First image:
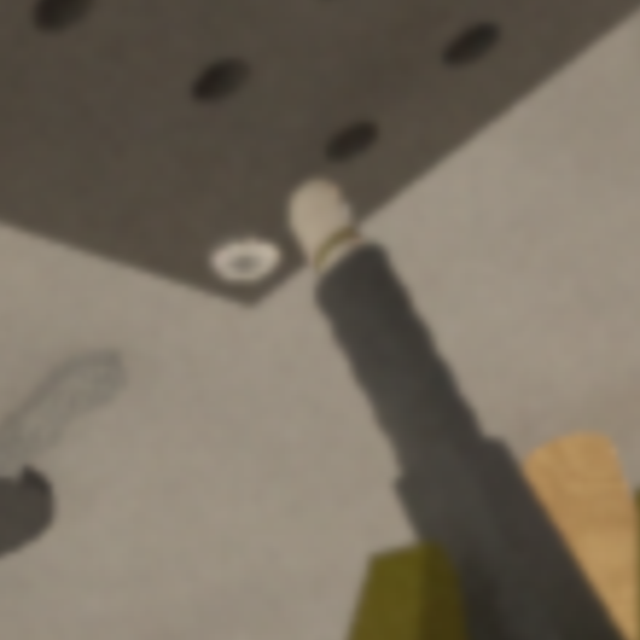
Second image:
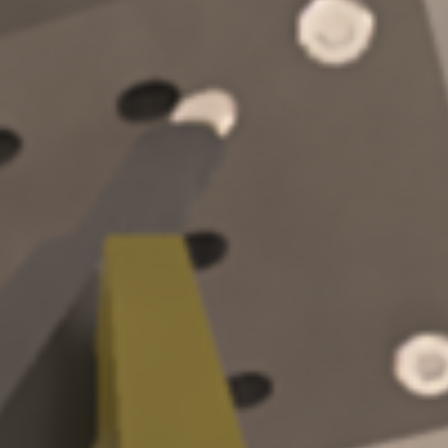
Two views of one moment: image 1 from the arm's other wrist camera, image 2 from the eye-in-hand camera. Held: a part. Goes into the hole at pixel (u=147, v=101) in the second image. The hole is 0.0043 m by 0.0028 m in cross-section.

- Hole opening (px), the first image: [351, 142]
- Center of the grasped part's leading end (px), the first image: [308, 196]
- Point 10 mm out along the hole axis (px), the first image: [386, 275]
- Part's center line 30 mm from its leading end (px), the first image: [499, 559]
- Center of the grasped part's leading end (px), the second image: [209, 107]
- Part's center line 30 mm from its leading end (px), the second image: [57, 339]
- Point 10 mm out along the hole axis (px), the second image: [139, 156]
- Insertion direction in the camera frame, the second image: [0.13, -0.46, 0.88]
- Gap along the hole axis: 2.0 mm
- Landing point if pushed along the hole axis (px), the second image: [210, 96]
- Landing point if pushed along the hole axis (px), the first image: [302, 170]
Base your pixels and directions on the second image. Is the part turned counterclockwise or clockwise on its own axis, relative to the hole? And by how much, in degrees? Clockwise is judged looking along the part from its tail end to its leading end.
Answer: Counterclockwise, 3.1°
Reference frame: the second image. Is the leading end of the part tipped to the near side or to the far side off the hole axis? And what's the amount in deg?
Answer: Near side, 5.4°
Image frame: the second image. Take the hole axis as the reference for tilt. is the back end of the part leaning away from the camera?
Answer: yes
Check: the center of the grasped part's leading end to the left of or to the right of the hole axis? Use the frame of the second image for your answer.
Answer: Right
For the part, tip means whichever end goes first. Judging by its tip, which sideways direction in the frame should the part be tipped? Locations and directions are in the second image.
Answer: Left
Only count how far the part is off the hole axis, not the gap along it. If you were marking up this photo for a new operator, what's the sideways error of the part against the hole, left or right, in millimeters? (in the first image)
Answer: Left, 3.5 mm
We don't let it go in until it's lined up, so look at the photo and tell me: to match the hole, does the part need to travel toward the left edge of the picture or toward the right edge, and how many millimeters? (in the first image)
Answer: Toward the right edge, 3.5 mm
